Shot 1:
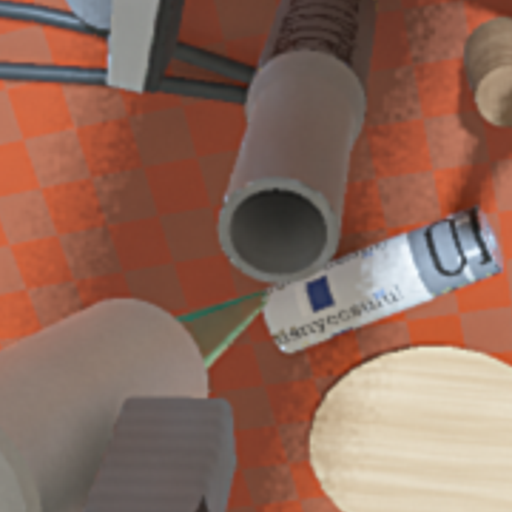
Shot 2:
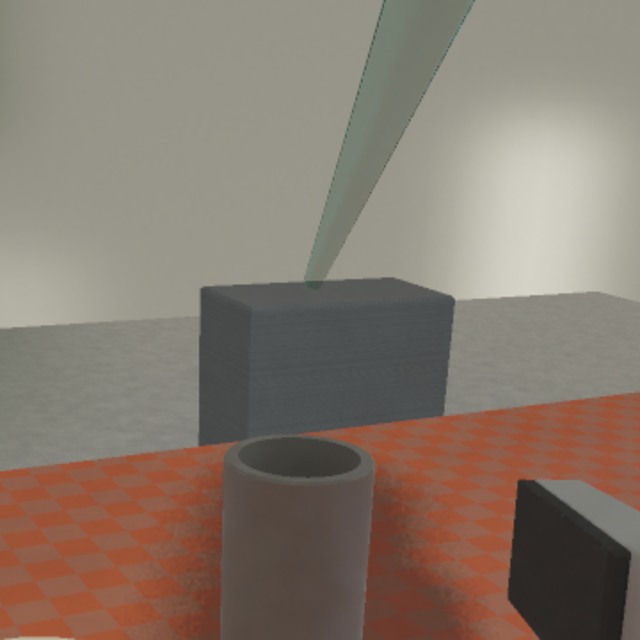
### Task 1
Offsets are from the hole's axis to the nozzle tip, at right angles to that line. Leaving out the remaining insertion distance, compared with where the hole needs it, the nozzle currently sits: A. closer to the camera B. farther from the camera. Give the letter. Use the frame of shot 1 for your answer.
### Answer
A

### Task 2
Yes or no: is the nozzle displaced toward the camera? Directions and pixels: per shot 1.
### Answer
Yes

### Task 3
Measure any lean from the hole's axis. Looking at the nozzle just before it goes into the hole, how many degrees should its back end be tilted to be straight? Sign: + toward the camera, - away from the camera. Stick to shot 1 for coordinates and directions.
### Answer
-16.0°

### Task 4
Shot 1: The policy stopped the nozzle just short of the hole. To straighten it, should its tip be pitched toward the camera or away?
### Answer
Its tip should be pitched toward the camera.

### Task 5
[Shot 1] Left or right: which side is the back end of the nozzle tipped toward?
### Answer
Left

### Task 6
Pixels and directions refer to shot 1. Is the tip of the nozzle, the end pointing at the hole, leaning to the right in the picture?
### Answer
Yes

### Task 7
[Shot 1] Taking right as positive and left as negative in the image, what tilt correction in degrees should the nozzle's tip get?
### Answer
-16.6°
